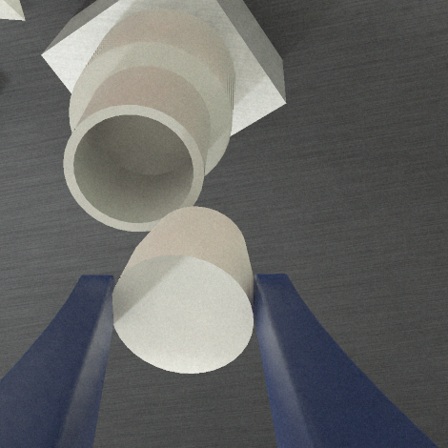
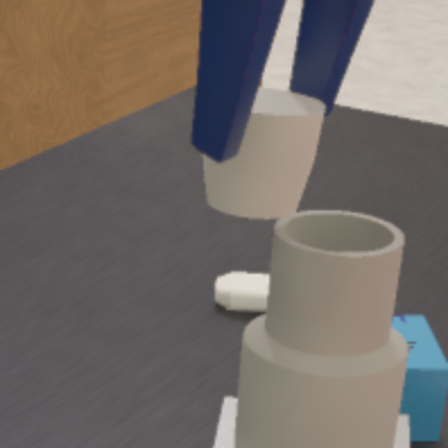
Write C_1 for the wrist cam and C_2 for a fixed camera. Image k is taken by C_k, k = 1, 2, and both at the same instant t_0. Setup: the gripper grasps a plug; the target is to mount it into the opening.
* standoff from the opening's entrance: 5.7 mm
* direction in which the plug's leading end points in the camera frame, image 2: [-0.09, 0.86, 0.50]
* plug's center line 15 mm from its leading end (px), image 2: (259, 139)
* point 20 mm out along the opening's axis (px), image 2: (349, 147)

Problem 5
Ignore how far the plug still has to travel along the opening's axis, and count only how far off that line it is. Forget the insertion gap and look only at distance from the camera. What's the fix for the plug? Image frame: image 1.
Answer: Move it toward the camera.

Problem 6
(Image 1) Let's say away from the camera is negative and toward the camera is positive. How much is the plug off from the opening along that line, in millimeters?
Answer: -12.0 mm

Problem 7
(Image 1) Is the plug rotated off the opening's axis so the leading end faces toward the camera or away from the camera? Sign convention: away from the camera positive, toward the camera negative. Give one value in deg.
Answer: -1

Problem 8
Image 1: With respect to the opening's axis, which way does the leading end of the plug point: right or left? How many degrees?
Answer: 4 degrees right

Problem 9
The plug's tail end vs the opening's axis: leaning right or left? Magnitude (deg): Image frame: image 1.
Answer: 4 degrees left
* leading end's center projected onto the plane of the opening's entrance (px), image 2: (249, 228)
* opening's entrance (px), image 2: (339, 232)
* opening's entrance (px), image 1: (133, 170)
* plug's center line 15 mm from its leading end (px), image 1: (187, 289)
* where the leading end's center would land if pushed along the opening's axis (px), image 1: (200, 234)
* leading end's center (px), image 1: (198, 248)
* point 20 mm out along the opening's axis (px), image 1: (117, 217)
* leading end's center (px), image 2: (251, 205)

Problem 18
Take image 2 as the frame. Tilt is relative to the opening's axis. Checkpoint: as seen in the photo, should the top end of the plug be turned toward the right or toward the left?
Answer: left

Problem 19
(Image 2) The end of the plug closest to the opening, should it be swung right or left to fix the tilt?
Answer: It should be swung right.
